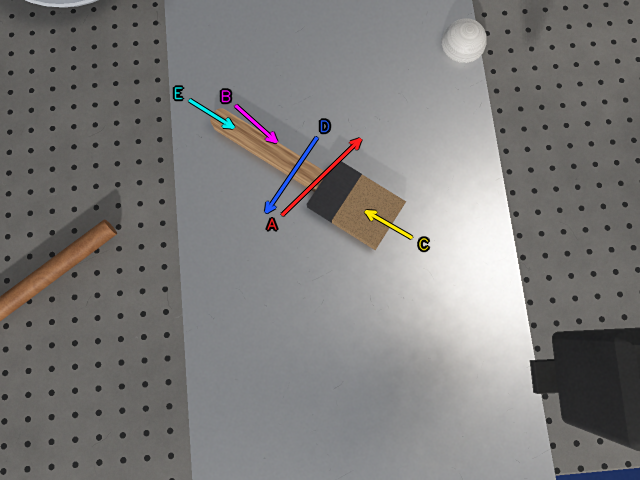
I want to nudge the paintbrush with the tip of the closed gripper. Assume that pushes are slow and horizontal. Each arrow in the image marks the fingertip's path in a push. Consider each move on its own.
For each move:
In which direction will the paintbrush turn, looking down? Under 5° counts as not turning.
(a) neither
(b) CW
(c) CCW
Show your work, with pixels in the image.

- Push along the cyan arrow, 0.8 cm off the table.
Center of mass: (320, 182)
Path: (190, 100) to (232, 126)
The line of the push goes through the center of mass.
That leaves almost no lever to turn it.
Answer: a

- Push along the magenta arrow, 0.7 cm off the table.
Center of mass: (320, 182)
Path: (236, 106) to (275, 141)
The line of the push goes through the center of mass.
That leaves almost no lever to turn it.
Answer: a

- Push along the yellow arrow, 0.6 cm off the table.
Center of mass: (320, 182)
Path: (411, 237) to (366, 211)
Looking along the push, its line passes 0.2 cm left of the center of mass.
That leaves almost no lever to turn it.
Answer: a
